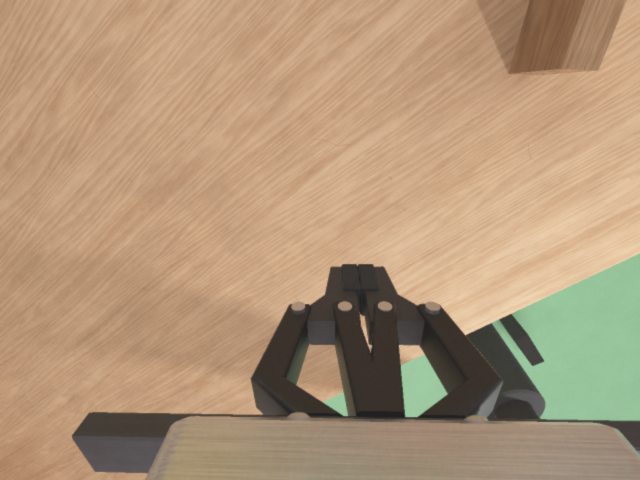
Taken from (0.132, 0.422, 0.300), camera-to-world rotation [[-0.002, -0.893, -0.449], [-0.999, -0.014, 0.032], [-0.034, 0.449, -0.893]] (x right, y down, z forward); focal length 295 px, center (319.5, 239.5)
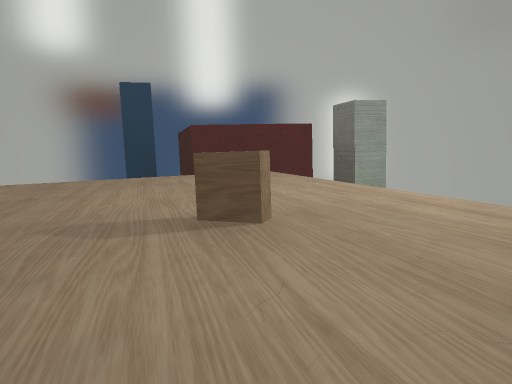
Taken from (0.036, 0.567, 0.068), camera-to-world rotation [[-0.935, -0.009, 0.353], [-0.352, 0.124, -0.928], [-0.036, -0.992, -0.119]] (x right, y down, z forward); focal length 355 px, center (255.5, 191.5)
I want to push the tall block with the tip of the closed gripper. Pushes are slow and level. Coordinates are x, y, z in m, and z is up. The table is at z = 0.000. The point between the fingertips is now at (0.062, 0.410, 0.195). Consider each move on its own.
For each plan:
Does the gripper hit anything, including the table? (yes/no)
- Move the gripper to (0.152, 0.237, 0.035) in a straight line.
yes
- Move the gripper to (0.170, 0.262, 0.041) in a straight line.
yes
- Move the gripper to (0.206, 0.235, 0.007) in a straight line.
yes
